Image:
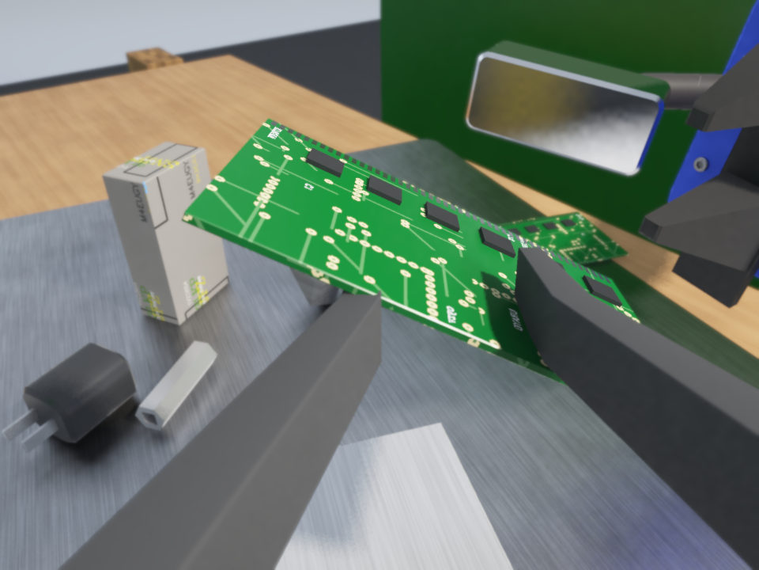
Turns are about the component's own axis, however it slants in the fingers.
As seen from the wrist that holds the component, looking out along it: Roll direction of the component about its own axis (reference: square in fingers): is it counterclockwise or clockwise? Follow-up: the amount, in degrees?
25° clockwise
